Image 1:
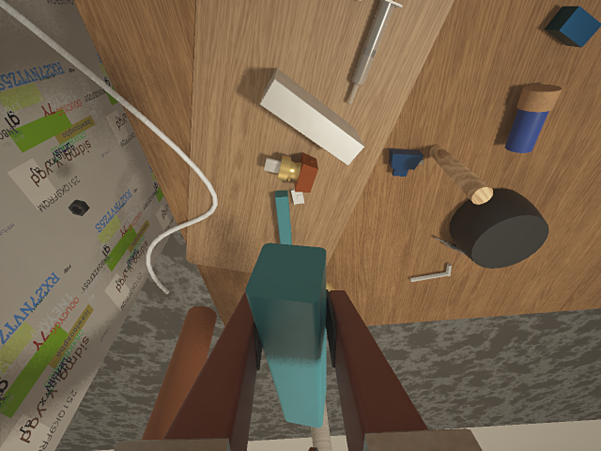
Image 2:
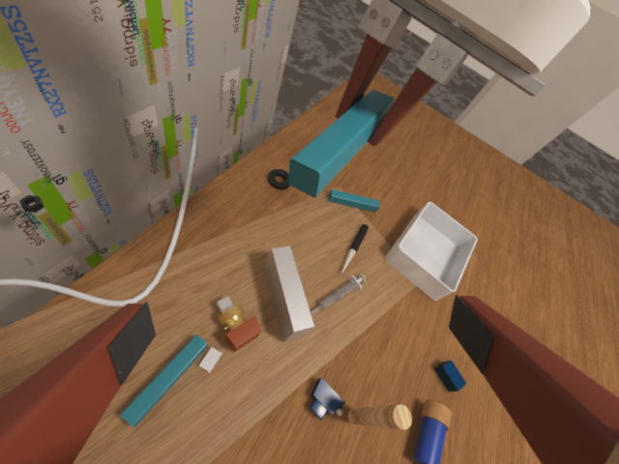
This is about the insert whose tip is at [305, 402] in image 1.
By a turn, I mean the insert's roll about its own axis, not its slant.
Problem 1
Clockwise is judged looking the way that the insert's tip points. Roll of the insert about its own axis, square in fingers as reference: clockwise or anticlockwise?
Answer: Clockwise
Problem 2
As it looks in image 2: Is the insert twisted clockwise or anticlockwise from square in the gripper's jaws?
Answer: Anticlockwise
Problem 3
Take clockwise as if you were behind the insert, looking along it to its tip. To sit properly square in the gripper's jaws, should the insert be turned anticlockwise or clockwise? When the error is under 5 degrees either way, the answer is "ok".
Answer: Anticlockwise
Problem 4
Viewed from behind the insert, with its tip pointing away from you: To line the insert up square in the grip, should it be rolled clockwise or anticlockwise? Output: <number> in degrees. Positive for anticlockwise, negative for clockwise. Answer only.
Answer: 12.2
